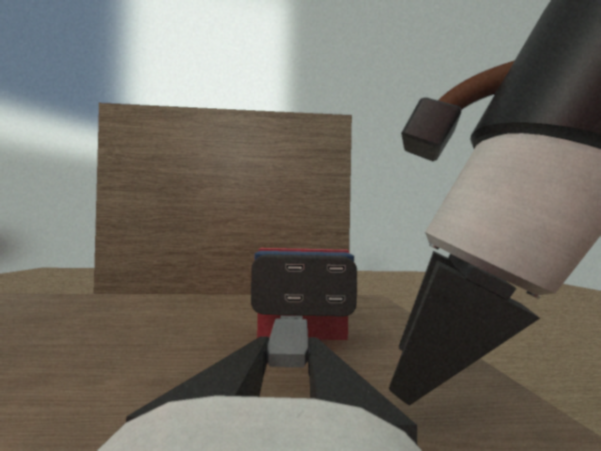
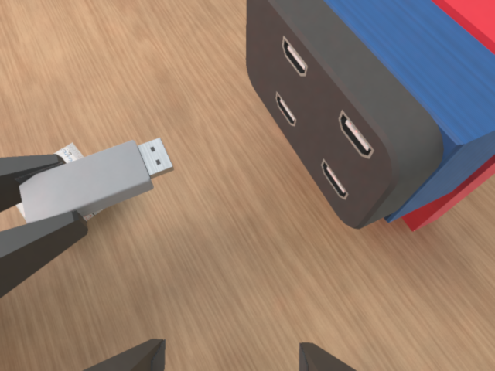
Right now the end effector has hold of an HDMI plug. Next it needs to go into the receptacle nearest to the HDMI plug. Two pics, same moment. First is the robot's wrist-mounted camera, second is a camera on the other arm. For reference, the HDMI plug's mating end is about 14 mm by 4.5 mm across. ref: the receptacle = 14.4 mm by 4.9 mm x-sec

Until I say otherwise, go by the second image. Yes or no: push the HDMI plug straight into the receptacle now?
Yes. It's lined up and straight, so slide it straight in.
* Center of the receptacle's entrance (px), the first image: [294, 298]
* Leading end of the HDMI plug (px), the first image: [291, 319]
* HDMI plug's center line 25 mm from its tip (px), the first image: [289, 336]
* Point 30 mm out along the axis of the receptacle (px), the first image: [292, 309]
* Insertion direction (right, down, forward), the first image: [0.01, 0.01, 1.00]
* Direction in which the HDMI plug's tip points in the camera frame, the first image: [0.01, 0.01, 1.00]
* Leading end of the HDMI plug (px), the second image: [167, 154]
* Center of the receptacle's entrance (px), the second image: [285, 110]
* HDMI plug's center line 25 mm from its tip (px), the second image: [101, 179]
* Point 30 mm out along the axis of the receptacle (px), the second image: [216, 136]
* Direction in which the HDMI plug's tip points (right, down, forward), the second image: [0.90, -0.38, 0.22]
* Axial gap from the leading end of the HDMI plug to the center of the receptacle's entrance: 50 mm
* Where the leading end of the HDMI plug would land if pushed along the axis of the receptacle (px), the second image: [285, 110]
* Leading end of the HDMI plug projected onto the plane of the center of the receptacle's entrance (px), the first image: [294, 298]
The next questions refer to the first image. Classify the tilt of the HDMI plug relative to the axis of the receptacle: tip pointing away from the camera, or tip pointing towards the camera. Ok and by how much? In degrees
0°
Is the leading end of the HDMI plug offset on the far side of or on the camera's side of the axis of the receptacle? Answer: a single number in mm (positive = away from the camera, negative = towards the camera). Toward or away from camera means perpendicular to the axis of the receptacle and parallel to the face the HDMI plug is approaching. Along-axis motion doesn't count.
0
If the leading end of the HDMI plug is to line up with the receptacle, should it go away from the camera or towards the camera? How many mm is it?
0 mm
